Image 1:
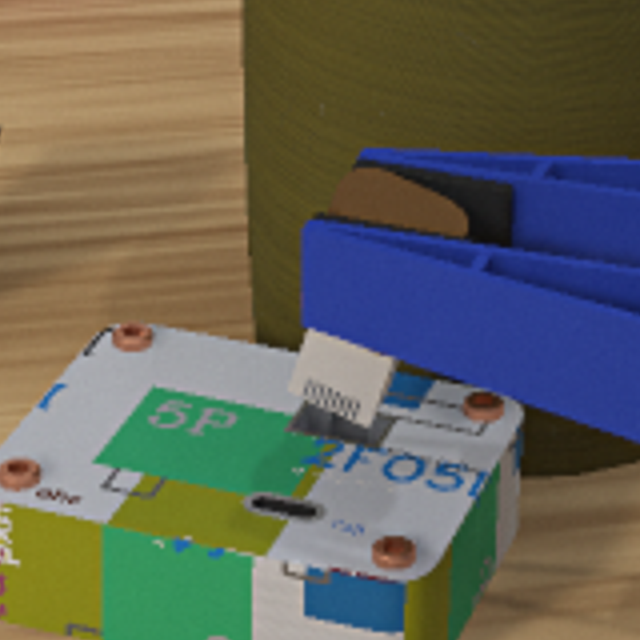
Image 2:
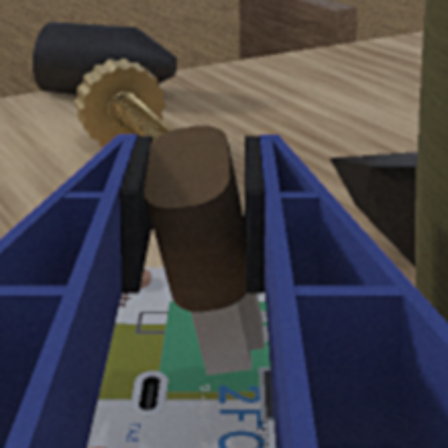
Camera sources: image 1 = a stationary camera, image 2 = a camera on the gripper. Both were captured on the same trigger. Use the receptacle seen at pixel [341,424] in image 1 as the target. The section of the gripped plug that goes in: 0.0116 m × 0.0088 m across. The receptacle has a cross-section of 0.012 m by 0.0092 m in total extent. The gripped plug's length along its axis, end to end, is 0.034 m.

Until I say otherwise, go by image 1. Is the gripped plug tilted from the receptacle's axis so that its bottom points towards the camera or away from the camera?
Away
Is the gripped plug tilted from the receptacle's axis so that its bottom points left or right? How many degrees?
Left, 13°
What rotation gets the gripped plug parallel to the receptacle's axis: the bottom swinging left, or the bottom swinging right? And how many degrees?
Right, 13°
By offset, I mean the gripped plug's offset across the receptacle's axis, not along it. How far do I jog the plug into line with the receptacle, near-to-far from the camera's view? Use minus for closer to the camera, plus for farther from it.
+9 mm
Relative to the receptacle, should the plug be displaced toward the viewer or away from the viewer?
Away from the viewer
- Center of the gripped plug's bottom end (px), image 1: (336, 395)
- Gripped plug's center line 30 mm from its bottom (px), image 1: (393, 233)
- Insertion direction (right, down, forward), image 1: [-0.06, 0.90, 0.43]
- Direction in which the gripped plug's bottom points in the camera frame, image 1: [-0.29, 0.74, 0.61]
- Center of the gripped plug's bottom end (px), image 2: (228, 341)
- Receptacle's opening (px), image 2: (286, 393)
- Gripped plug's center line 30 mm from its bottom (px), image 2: (192, 186)
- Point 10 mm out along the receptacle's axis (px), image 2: (287, 334)
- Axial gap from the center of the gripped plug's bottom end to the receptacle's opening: 10 mm
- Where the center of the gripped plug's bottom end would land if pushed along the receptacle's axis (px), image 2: (228, 403)
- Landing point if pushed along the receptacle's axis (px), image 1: (334, 462)
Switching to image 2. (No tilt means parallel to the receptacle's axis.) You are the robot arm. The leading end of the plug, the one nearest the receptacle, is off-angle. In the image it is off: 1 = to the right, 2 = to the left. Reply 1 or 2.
1
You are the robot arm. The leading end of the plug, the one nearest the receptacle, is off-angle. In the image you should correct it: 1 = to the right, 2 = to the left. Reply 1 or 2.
2
